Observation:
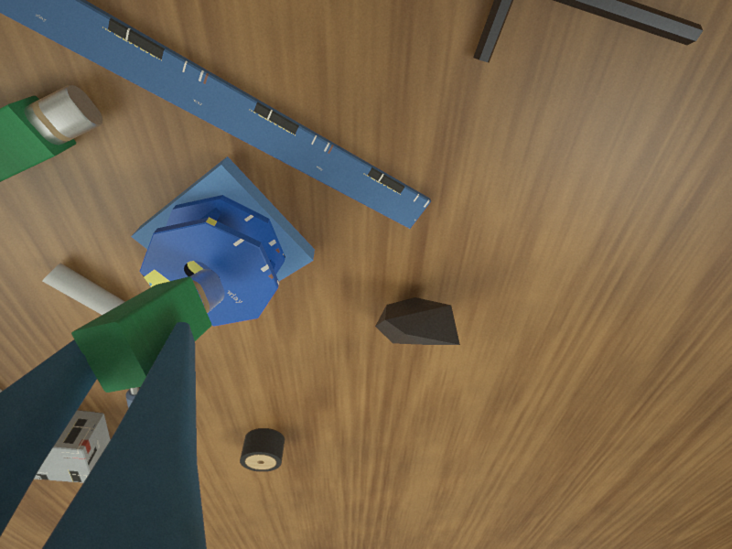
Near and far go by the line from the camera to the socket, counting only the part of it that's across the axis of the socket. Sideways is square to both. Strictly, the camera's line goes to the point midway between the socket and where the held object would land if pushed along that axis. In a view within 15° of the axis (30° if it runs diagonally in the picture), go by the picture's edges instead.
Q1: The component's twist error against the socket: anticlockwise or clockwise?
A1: The twist error is clockwise.
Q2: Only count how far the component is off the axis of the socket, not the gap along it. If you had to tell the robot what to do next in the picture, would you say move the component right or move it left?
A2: I'd say move it left.
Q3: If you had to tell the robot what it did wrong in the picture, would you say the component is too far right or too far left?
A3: I'd say it's too far right.
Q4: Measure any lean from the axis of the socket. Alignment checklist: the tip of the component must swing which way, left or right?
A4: left
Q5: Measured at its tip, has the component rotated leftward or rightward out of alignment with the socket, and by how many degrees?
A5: Rightward, 17°
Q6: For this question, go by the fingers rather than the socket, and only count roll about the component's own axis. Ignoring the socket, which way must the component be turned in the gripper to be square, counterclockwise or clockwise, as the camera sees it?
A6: It must be turned clockwise in the gripper.
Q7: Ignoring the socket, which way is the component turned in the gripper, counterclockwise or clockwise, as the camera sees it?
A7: It's turned counterclockwise in the gripper.
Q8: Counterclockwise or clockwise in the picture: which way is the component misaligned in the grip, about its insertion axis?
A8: counterclockwise
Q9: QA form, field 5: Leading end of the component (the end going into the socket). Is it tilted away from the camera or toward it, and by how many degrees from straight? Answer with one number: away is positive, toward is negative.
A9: 11°
